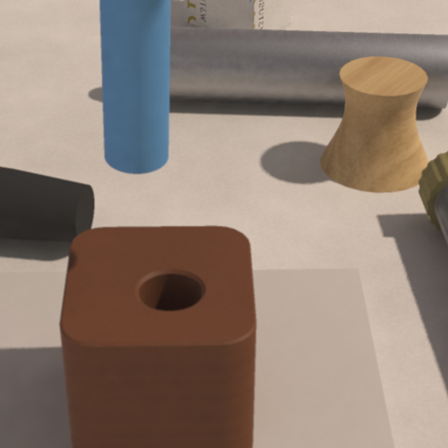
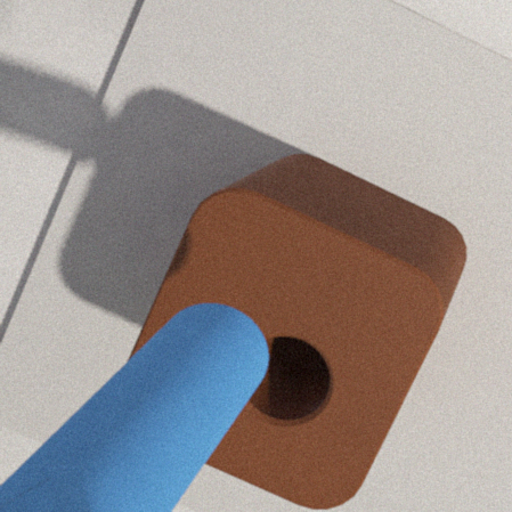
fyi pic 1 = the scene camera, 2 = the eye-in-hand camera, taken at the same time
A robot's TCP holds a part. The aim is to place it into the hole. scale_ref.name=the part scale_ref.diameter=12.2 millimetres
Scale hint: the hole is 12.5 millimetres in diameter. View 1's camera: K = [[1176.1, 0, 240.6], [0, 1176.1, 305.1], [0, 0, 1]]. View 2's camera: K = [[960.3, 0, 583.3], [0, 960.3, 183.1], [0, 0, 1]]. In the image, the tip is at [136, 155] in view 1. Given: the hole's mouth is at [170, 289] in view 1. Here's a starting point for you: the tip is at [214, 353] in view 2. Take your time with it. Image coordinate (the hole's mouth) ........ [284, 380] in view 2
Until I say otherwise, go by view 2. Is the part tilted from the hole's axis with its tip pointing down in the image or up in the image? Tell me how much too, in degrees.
up, 5°

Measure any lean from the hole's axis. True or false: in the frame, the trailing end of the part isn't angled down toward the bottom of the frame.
False

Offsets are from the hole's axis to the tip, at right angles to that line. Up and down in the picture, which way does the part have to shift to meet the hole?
Down

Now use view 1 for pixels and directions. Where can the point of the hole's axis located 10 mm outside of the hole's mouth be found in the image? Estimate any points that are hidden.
[169, 247]

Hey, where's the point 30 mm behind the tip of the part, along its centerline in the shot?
[135, 11]

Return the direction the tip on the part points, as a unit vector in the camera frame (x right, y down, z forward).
[-0.05, 0.75, 0.66]

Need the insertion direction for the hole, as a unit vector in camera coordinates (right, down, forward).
[-0.01, 0.80, 0.60]

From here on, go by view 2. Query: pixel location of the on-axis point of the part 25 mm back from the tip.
[113, 473]

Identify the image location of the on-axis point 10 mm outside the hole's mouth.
[261, 409]

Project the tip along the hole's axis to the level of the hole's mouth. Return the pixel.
[276, 293]

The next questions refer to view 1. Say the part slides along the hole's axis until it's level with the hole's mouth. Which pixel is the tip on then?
[141, 257]
